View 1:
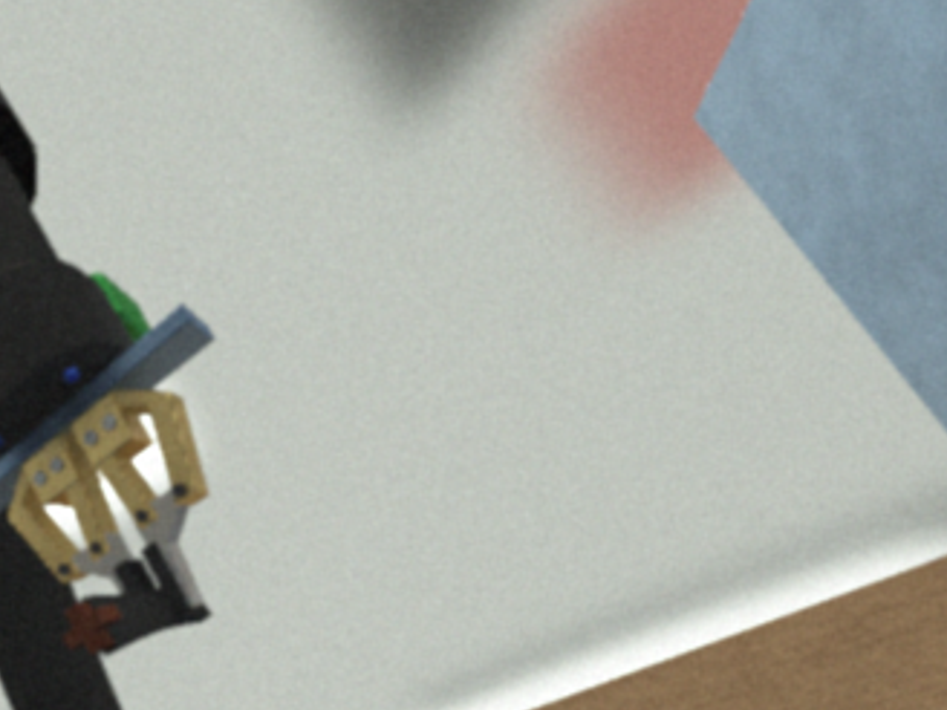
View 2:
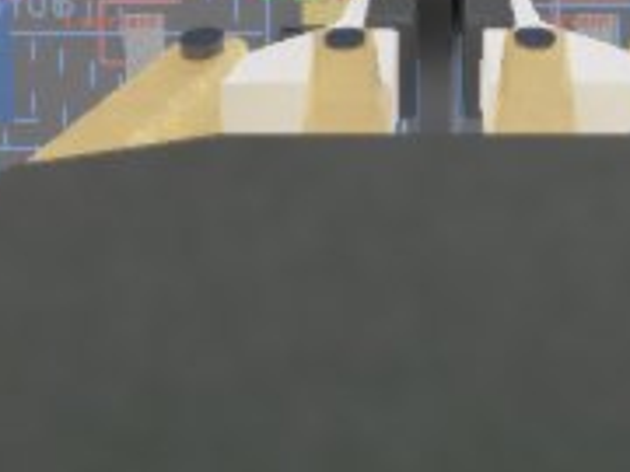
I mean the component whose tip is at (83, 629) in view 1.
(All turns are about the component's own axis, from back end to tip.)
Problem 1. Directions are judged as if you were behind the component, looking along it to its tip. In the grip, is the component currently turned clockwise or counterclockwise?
Clockwise
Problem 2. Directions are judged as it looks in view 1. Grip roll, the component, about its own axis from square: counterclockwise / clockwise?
Counterclockwise
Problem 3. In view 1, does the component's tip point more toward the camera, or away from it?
Toward
